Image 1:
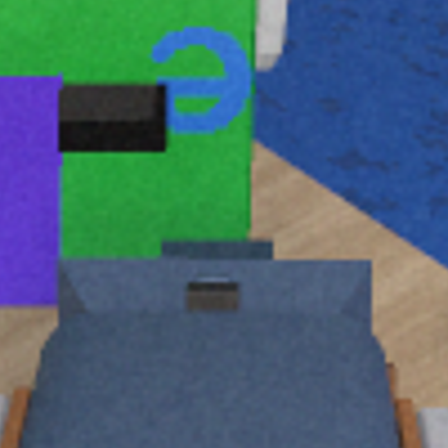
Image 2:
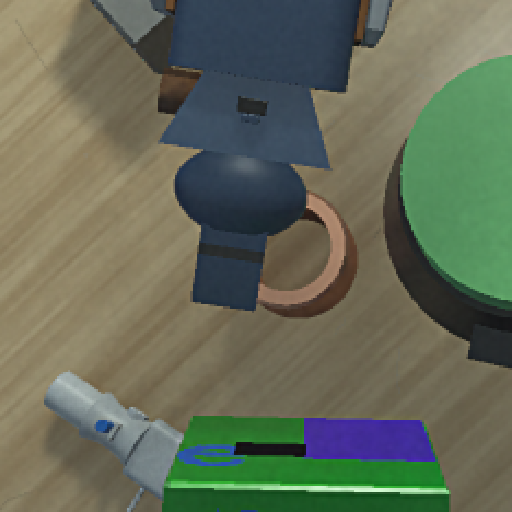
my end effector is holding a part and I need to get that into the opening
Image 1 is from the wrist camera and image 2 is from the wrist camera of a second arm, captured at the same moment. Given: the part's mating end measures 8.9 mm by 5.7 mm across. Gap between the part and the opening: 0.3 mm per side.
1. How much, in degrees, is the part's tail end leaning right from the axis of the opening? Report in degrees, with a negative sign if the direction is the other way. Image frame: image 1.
-7
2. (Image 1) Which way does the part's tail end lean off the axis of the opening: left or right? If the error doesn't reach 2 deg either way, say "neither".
Left
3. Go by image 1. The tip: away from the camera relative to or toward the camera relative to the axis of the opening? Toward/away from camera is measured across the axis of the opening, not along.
Away
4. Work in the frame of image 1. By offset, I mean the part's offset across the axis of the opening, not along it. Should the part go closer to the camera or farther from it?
Closer
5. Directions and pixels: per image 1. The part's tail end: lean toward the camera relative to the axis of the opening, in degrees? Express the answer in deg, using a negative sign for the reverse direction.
3
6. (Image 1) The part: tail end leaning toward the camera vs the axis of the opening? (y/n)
Yes
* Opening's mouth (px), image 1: (113, 118)
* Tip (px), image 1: (217, 272)
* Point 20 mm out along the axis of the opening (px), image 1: (134, 187)
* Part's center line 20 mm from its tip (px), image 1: (214, 362)
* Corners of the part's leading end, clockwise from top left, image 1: (164, 240), (269, 240), (269, 304), (164, 303)
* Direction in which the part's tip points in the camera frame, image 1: [0.01, -0.18, 0.98]
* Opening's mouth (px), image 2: (270, 449)
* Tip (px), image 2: (224, 303)
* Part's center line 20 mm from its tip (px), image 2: (245, 160)
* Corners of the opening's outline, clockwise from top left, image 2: (236, 442), (306, 443), (305, 457), (233, 455)
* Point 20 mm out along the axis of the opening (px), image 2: (273, 301)
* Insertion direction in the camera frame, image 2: [-0.02, 0.99, 0.13]
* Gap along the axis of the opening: 18.4 mm
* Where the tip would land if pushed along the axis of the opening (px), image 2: (222, 432)
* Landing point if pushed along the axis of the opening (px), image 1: (190, 201)
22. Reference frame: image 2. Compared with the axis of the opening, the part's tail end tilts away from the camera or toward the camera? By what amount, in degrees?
Toward, 1 deg
